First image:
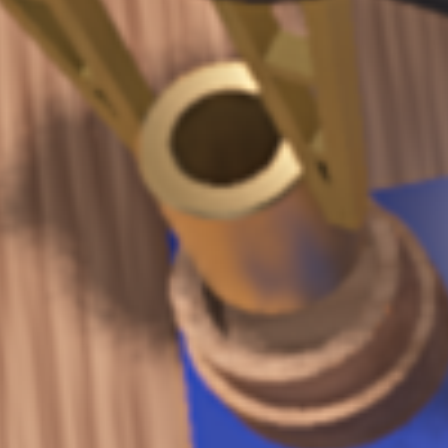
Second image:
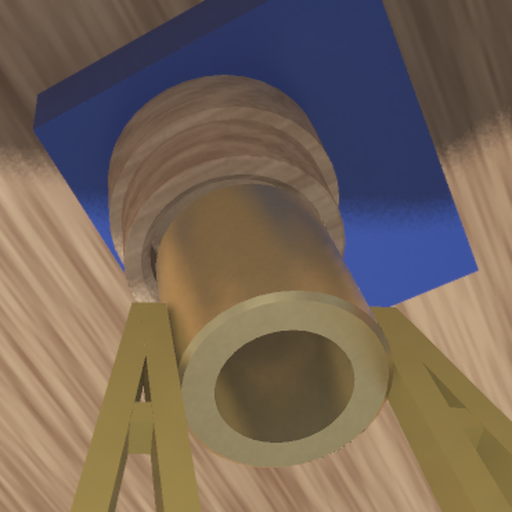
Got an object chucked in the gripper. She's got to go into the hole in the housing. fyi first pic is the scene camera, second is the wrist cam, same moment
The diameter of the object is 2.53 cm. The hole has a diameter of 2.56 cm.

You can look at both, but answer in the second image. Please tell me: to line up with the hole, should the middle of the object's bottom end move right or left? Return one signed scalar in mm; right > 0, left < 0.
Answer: -1.0
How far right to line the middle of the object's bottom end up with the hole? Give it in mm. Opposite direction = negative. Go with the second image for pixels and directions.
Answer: -1.0
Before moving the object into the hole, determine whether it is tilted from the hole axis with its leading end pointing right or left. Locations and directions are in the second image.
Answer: Left
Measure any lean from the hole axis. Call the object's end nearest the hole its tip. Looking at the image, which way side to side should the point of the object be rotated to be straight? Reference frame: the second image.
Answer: Right
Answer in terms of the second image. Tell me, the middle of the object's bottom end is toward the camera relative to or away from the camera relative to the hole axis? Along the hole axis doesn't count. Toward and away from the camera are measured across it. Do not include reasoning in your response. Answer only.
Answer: Toward
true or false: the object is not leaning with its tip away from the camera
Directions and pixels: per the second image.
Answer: false
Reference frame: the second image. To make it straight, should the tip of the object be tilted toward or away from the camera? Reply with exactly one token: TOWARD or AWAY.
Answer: TOWARD
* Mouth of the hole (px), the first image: (284, 273)
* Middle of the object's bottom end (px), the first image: (280, 236)
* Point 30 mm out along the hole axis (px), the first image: (225, 194)
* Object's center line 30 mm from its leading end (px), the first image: (228, 140)
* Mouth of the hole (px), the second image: (233, 258)
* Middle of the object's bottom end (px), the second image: (242, 264)
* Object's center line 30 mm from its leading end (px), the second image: (282, 384)
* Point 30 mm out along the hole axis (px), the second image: (264, 382)
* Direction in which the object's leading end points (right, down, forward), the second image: [0.01, -0.53, 0.85]
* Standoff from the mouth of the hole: 7.1 mm
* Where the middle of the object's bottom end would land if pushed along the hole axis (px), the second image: (236, 240)
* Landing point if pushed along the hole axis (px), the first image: (293, 254)
